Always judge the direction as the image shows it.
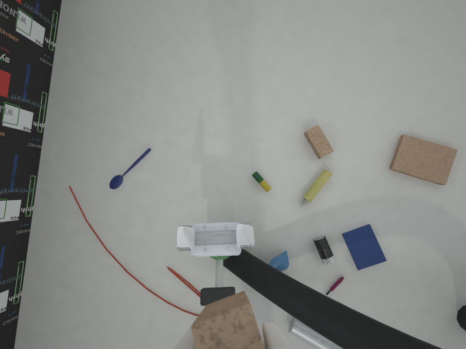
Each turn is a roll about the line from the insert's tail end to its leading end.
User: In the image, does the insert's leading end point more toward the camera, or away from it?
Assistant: Away
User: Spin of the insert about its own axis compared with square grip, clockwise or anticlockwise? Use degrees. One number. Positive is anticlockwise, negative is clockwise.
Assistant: 19
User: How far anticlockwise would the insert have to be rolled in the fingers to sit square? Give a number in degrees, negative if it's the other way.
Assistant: -19
